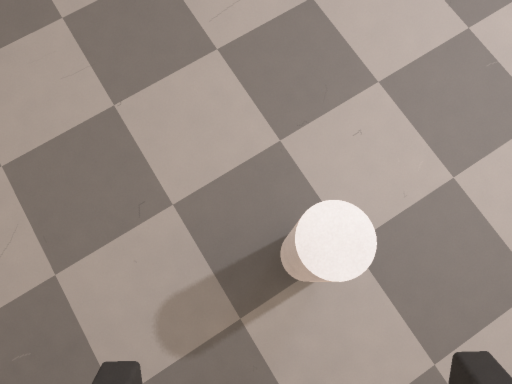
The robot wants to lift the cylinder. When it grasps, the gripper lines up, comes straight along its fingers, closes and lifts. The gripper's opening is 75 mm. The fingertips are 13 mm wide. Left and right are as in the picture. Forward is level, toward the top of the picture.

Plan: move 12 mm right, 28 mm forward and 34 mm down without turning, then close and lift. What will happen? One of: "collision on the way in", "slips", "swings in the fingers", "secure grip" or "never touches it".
secure grip

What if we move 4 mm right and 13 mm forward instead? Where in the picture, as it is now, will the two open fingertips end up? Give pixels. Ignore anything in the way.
[162, 331] and [457, 324]

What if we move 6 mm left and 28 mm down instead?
[149, 362] and [384, 356]

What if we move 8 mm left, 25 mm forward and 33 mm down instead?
[153, 281] and [367, 276]
